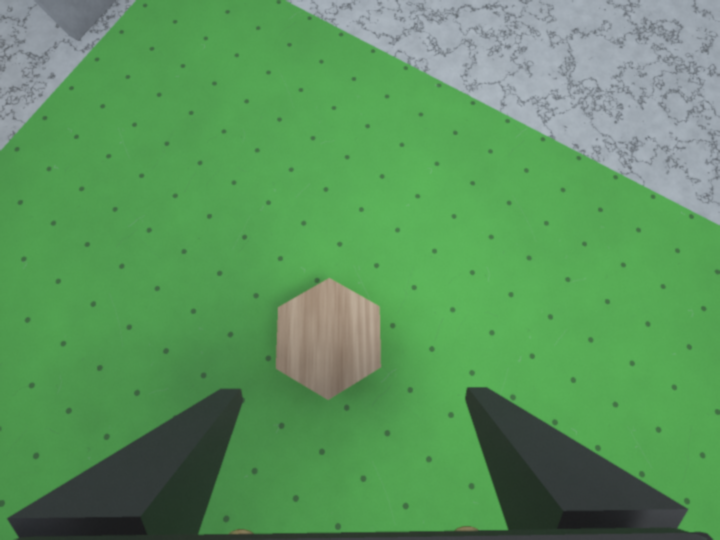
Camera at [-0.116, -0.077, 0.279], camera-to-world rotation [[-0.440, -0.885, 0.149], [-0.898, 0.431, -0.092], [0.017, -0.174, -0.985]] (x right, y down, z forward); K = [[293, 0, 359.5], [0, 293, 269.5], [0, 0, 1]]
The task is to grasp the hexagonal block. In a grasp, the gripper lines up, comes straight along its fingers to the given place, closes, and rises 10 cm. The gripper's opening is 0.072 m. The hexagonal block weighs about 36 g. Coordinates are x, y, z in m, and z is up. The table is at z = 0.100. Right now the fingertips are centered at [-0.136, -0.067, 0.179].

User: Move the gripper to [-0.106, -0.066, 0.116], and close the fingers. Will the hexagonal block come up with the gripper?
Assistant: Yes.

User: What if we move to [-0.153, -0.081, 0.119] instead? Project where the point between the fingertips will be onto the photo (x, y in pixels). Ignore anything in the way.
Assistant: [392, 385]

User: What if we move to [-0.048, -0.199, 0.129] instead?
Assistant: [494, 121]

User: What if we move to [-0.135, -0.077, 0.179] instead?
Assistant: [379, 377]

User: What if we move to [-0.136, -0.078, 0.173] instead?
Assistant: [381, 375]
